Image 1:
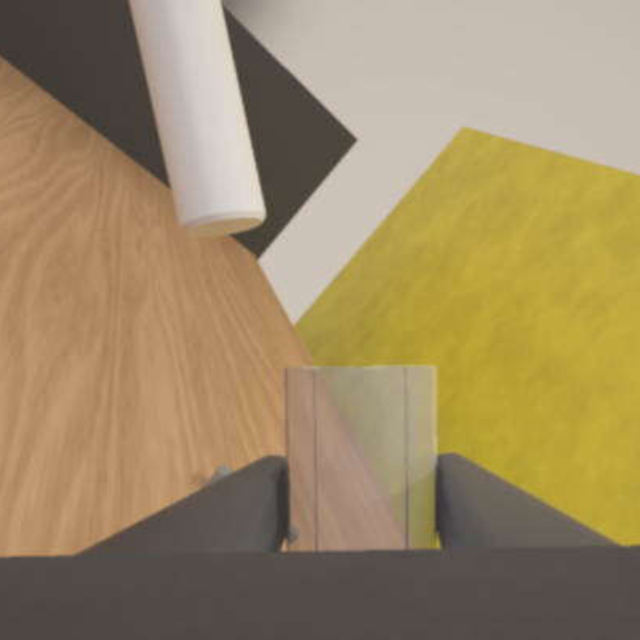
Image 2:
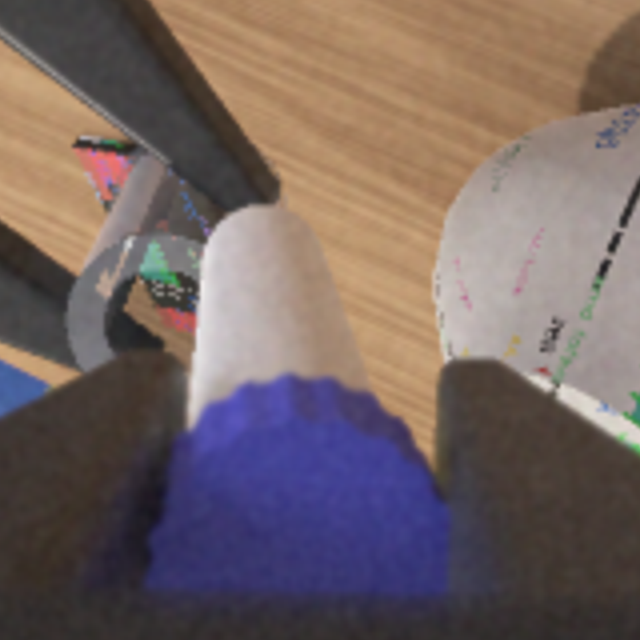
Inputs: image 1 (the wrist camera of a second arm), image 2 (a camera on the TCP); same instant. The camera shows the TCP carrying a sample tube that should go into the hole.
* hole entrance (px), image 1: (360, 366)
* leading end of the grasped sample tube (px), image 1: (224, 227)
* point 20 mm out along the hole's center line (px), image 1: (358, 245)
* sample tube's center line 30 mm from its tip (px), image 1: (184, 44)
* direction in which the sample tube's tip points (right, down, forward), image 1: [0.20, 0.98, 0.07]
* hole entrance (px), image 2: (162, 324)
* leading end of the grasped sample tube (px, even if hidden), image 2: (263, 264)
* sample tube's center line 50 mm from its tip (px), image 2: (275, 357)
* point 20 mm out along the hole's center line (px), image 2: (142, 385)
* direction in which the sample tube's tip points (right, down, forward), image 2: [-0.09, -0.11, 0.99]
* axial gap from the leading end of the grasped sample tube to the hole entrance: 23.4 mm
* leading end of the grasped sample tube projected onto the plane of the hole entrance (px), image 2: (275, 204)
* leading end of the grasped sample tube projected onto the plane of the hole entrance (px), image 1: (227, 368)

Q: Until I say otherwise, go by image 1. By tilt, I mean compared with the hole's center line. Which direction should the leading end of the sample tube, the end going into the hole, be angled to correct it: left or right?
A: left

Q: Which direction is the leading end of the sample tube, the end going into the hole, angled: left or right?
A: right

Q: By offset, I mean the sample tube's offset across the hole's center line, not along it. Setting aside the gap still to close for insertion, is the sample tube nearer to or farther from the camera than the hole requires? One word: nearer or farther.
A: farther

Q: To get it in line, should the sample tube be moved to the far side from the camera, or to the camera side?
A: To the camera side, 5.0 mm.
